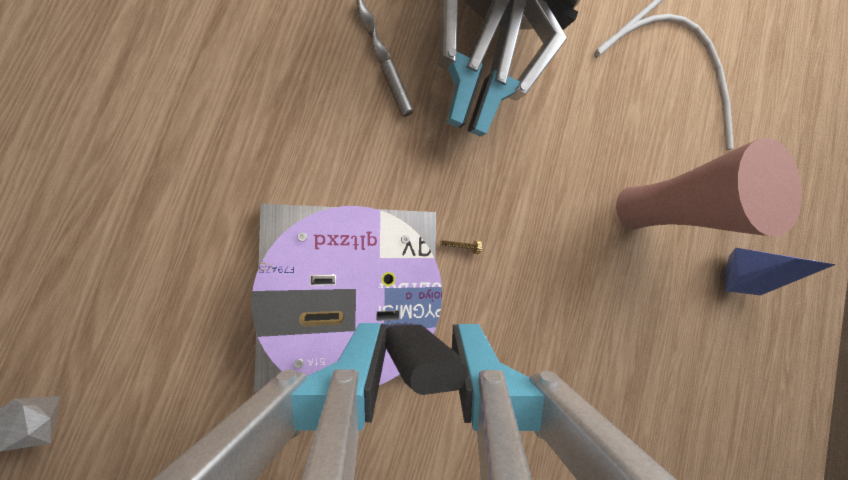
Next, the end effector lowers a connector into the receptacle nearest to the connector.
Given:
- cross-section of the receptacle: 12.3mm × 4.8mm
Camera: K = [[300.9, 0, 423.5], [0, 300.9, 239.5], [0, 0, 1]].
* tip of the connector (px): x=398, y=328
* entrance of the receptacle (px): x=387, y=315
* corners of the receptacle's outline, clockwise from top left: x=376, y=311, x=398, y=310, x=398, y=319, x=376, y=320
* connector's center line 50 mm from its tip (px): x=435, y=372
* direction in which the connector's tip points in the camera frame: [-0.29, 0.04, 0.96]
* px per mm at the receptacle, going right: 1.8
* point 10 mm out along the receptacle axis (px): x=390, y=319
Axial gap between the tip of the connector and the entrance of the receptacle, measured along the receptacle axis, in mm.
Unclear from nearly end-on: probably 34 to 52 mm. A look from the side would settle it.
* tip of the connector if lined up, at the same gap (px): x=401, y=332
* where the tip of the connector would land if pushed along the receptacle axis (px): x=385, y=312
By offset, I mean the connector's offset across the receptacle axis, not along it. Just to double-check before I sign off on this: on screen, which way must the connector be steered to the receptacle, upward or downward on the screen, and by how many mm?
Downward, 1.6 mm
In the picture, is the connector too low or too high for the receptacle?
It's too high in the picture.
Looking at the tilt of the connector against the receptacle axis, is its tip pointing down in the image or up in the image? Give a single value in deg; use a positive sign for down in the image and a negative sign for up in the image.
0
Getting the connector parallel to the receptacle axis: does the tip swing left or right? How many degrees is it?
right, 1°
